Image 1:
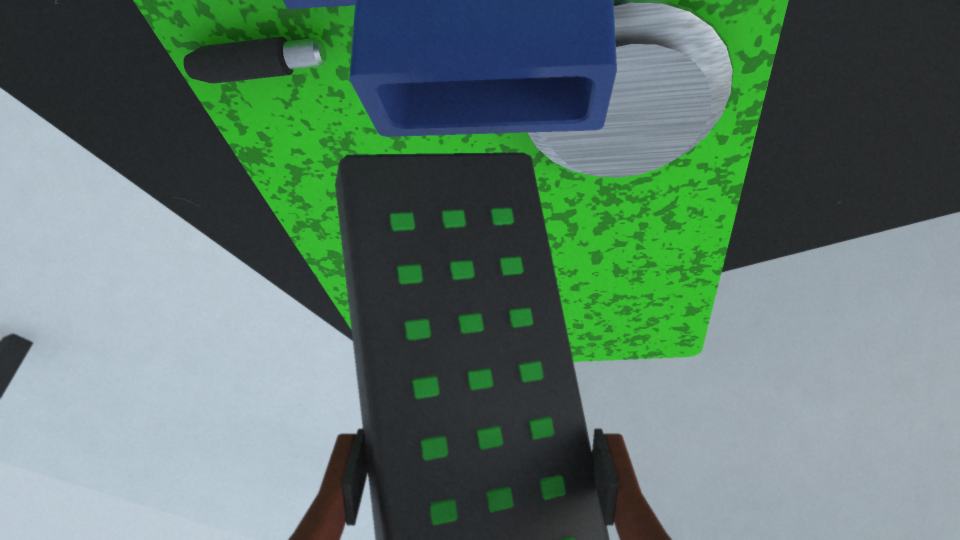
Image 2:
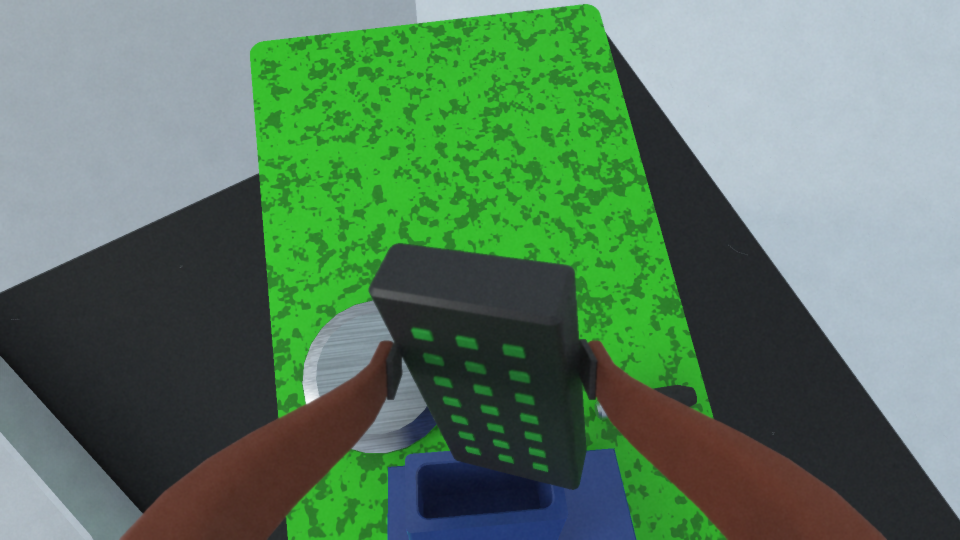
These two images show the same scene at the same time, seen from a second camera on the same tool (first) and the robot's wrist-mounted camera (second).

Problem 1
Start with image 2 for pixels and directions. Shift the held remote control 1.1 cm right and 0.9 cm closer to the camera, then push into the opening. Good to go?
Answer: No. That move goes the wrong way. Tilt the held remote control's rear end 10° right, pivoting on its leading end. Twist it 23° counterclockwise, as seen from its rear end. Shift the held remote control 1.1 cm left and 0.9 cm closer to the camera. Then guide it straight in.
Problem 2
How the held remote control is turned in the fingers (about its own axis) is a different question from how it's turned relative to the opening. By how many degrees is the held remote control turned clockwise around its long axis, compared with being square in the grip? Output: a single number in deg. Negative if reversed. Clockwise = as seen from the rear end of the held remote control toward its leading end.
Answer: 18
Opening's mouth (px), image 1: [485, 104]
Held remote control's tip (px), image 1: [433, 166]
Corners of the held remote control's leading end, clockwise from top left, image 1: [344, 154], [526, 152], [507, 176], [339, 181]
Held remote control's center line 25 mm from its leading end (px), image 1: [449, 263]
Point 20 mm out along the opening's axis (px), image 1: [484, 182]
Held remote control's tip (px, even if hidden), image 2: [519, 453]
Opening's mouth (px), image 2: [484, 485]
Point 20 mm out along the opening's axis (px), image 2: [485, 465]
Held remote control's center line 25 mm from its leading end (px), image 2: [510, 424]
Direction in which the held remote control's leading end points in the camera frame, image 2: [0.16, 0.63, 0.76]
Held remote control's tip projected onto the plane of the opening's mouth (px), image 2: [516, 467]
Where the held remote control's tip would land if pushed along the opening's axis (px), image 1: [435, 119]
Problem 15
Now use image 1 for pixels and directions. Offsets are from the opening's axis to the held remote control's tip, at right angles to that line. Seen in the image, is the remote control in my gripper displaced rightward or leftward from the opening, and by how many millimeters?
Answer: Leftward, 12 mm
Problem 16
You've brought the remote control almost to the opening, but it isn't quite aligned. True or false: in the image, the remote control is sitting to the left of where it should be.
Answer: True
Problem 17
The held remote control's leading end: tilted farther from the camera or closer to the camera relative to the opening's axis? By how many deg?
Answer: 0°
